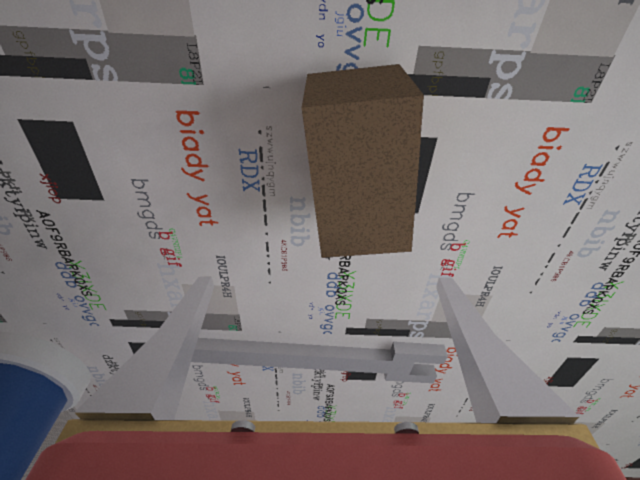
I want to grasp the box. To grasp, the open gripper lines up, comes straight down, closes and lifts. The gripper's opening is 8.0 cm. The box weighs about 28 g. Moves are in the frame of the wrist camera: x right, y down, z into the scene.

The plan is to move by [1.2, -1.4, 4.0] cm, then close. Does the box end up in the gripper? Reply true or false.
false

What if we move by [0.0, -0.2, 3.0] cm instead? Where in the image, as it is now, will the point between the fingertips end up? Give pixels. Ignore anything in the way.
[323, 268]

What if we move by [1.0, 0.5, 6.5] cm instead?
[341, 276]

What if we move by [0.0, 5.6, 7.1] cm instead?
[322, 365]

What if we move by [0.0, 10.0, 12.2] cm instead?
[322, 402]

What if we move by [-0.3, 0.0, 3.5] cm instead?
[317, 272]

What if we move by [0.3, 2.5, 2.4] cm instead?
[331, 332]

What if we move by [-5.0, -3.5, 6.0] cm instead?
[228, 202]
